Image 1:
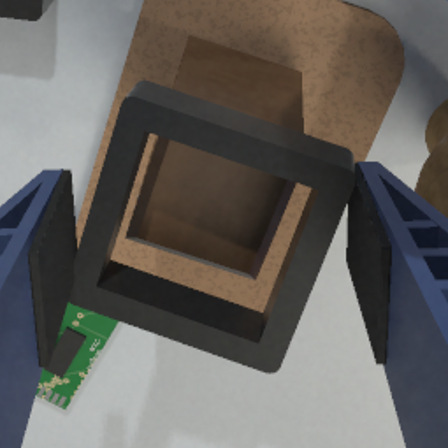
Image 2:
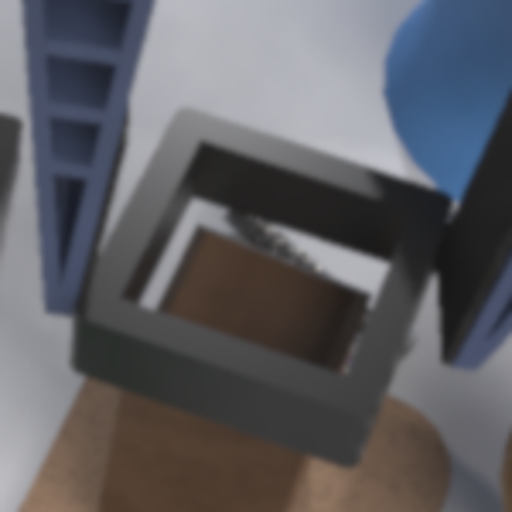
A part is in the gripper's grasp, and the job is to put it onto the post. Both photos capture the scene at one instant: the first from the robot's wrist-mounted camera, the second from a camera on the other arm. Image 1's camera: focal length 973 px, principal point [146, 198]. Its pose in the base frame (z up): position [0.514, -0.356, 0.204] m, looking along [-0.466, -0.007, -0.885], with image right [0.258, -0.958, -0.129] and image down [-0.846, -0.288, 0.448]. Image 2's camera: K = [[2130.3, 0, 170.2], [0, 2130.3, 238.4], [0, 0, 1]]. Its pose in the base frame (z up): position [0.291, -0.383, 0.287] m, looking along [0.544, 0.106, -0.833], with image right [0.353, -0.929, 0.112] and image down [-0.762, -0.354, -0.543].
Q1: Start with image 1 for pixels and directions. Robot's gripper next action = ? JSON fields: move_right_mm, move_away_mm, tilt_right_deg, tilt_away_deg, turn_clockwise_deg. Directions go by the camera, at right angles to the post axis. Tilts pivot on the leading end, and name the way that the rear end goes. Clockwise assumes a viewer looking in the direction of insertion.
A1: {"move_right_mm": -0.2, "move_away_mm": 0.1, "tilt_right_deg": 3, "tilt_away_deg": 7, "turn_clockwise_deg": 1}
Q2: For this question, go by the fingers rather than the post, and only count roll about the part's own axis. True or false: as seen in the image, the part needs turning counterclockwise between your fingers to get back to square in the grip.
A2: True
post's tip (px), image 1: [211, 206]
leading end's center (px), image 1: [211, 215]
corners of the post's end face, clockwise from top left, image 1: [171, 135], [290, 174], [248, 274], [136, 237]
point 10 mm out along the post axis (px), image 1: [207, 234]
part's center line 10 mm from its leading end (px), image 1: [204, 236]
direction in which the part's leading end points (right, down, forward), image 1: [0.17, -0.34, 0.93]
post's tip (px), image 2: [253, 323]
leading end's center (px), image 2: [259, 309]
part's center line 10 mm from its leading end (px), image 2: [267, 260]
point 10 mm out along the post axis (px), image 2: [265, 283]
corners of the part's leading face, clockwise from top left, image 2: [172, 162], [441, 253], [355, 474], [64, 370]
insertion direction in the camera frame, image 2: [-0.11, 0.54, 0.83]
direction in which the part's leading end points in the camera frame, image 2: [-0.08, 0.64, 0.76]
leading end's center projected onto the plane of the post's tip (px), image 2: [255, 323]
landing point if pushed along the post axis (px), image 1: [212, 206]
